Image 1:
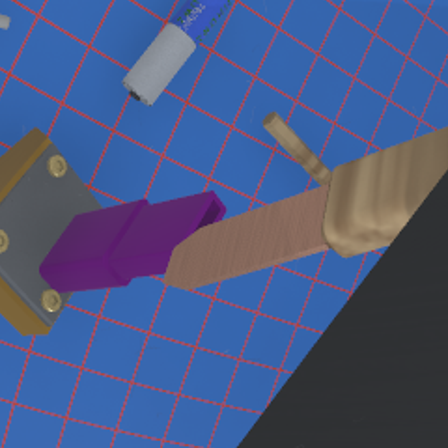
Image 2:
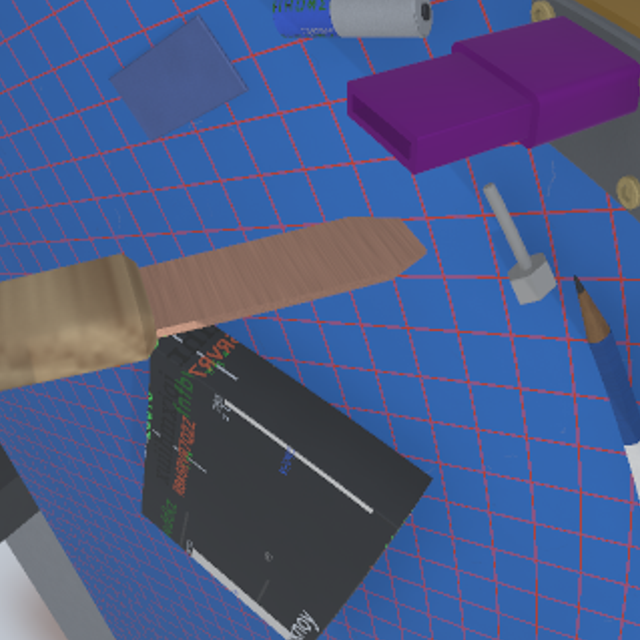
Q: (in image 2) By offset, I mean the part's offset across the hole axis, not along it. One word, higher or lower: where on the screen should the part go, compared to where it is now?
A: higher
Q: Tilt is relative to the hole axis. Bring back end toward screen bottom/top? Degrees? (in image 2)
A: Toward screen bottom, 3°
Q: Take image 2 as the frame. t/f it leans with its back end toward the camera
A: false
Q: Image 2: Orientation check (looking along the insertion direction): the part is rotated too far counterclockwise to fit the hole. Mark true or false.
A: True
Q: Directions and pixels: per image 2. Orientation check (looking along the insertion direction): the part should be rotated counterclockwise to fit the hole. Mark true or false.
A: False
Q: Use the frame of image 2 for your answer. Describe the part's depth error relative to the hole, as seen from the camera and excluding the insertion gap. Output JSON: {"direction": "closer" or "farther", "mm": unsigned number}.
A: {"direction": "closer", "mm": 11.0}
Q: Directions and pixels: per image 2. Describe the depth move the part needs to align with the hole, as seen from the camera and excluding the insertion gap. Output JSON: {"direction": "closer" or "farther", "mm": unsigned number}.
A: {"direction": "farther", "mm": 11.0}
